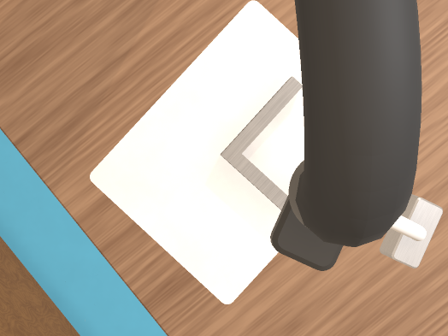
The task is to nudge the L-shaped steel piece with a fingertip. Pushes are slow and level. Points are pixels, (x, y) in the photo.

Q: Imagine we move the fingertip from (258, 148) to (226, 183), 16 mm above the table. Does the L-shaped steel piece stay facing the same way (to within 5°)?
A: Yes
